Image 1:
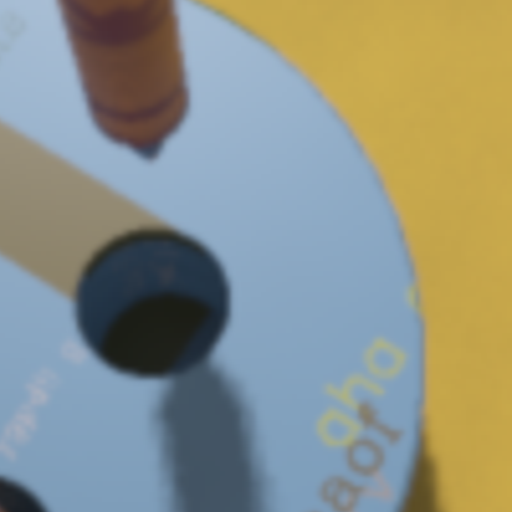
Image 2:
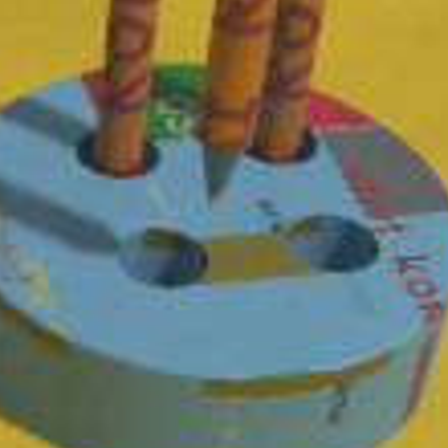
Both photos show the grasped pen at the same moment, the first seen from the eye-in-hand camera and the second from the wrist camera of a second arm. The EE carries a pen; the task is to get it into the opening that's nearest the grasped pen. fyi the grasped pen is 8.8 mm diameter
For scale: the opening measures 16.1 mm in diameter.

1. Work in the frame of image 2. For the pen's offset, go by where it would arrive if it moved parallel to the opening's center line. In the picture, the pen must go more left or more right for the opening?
More left
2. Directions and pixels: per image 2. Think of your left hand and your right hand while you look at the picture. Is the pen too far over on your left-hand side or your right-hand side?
It's too far over on the right-hand side.
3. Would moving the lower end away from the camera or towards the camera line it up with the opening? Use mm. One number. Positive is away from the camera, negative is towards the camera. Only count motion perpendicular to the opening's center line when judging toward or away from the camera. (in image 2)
6
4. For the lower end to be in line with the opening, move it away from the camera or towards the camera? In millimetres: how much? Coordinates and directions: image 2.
Away, 6 mm
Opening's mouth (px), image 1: x=152, y=302
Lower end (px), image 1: x=151, y=159
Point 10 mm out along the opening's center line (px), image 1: x=144, y=274
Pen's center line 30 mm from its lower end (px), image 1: x=122, y=28
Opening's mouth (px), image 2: x=161, y=257
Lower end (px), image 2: x=212, y=211
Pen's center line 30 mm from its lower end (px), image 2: x=236, y=56
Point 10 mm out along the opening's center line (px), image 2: x=168, y=212
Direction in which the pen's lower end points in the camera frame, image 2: [-0.01, 0.80, 0.60]
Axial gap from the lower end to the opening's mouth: 16 mm
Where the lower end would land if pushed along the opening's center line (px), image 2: x=200, y=287
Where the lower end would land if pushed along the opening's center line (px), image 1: x=163, y=214
